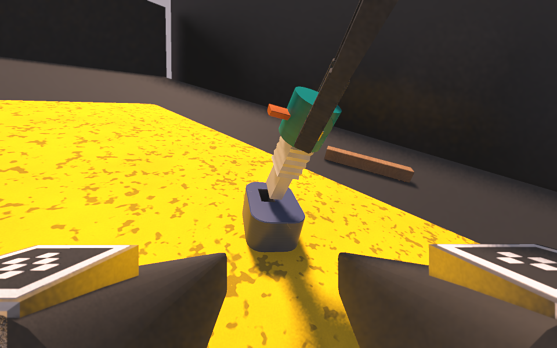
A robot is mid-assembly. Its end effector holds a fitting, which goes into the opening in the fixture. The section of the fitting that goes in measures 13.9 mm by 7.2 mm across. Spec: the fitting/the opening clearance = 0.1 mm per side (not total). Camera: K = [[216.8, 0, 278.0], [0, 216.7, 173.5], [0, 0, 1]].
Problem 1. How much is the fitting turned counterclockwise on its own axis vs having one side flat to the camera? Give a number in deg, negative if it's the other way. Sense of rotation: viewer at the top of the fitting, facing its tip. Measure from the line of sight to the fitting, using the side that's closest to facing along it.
29
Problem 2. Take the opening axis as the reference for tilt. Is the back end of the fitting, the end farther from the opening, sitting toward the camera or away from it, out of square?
Toward the camera
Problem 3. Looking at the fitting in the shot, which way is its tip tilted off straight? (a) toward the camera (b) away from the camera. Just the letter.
b
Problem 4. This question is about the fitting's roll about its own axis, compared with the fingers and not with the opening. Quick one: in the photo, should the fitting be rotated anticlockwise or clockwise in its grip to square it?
It should be rotated clockwise in its grip.
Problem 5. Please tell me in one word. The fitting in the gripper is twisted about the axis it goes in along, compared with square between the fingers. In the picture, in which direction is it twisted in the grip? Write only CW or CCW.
CCW
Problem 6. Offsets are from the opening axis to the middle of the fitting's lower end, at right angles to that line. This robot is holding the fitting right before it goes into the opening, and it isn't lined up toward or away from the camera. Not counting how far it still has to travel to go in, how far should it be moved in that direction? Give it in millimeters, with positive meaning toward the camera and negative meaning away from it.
-4 mm
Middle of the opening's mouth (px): [266, 195]
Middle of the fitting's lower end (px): [273, 190]
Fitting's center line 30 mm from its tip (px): [293, 150]
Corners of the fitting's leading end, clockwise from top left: [266, 182], [276, 183], [280, 199], [269, 198]
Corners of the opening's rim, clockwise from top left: [258, 189], [269, 189], [274, 201], [262, 201]
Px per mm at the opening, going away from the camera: 0.8
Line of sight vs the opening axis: 60 degrees
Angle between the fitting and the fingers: 0 degrees
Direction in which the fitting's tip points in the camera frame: [-0.35, 0.74, 0.58]
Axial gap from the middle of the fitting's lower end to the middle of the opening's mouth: 6 mm
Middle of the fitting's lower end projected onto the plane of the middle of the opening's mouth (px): [271, 199]
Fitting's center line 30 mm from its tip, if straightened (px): [283, 142]
